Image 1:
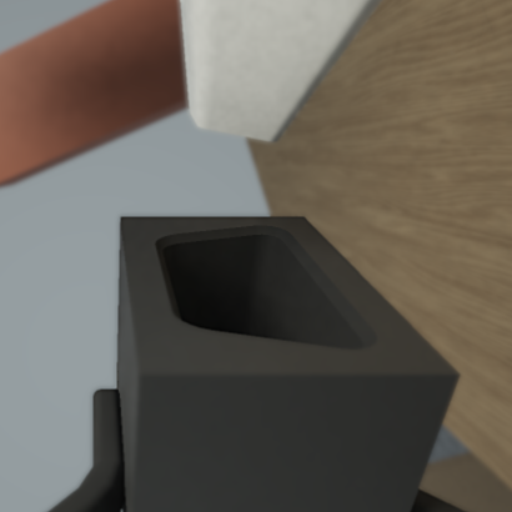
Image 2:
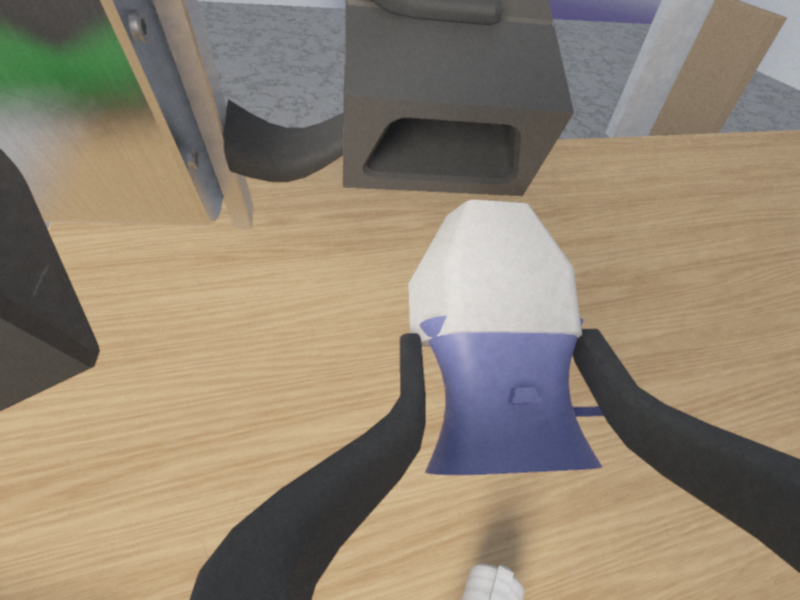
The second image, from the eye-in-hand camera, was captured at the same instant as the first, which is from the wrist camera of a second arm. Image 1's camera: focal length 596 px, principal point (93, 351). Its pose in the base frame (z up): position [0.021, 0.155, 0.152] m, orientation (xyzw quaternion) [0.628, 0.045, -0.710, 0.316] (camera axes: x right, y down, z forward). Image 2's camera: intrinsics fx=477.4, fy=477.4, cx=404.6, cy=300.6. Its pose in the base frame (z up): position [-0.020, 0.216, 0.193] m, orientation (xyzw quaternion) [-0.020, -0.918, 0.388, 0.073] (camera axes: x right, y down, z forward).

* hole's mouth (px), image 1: (243, 273)
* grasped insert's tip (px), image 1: (228, 124)
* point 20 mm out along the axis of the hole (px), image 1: (269, 87)
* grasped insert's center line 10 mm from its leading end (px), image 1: (251, 25)
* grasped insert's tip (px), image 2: (492, 211)
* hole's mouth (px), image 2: (447, 153)
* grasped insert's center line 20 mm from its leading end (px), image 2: (500, 309)
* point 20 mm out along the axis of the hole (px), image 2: (455, 235)
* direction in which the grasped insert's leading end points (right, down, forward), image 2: [-0.03, -0.96, 0.26]
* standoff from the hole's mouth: 15 mm
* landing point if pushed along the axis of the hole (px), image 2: (484, 149)
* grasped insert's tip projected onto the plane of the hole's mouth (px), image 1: (215, 251)

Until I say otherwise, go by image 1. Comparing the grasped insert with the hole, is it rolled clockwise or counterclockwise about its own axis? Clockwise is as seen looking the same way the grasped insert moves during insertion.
clockwise

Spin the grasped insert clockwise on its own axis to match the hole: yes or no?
no

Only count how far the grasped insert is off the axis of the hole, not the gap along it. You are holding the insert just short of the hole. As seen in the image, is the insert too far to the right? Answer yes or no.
No

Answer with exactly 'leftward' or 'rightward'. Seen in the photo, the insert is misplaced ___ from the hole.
leftward

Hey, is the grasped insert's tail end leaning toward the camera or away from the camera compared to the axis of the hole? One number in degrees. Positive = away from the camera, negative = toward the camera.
2

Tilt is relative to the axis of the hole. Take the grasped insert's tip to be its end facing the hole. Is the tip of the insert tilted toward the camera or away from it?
toward

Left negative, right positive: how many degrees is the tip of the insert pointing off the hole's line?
-7°

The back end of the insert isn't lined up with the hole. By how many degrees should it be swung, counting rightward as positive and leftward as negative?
-7°

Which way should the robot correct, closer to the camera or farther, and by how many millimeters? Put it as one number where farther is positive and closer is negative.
-7 mm

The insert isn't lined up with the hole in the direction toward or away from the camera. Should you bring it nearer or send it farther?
Nearer
